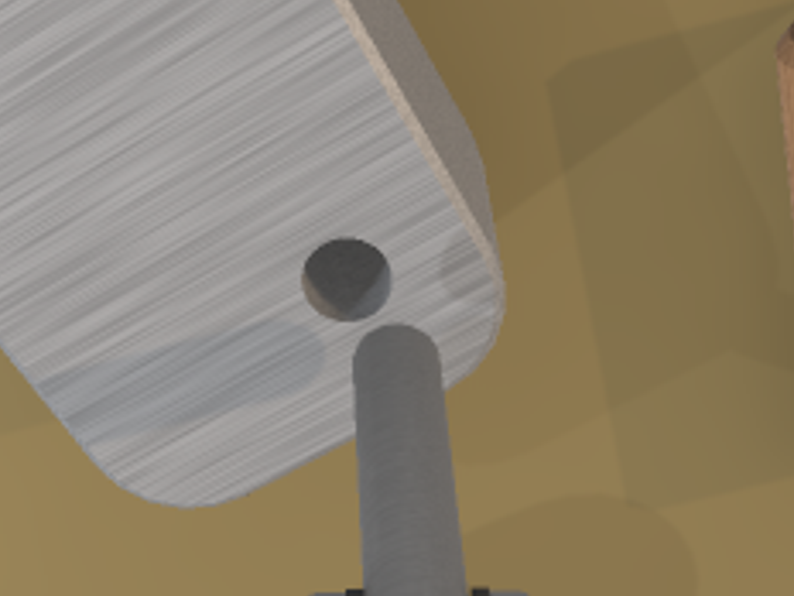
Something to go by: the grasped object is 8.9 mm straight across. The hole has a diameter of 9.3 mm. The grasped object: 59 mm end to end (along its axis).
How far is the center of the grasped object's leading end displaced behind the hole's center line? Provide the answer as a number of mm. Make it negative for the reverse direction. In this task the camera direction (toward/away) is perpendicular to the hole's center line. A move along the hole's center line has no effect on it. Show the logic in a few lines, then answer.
Tip at (396, 359), hole at (347, 280)
Gap along the axis ≈ 6.4 mm
Pushed straight in, it lands at (393, 328)
Its miss has a component of 50.7 px away from the viewer
Scale that way ≈ 8.95 px/mm
Offset = 50.7 / 8.95 = 5.7 mm
=> 5.7
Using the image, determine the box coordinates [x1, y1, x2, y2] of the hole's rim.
[301, 238, 392, 322]
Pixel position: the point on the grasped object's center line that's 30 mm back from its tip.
(409, 525)
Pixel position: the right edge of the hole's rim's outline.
(392, 278)
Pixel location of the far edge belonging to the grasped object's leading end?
(397, 389)
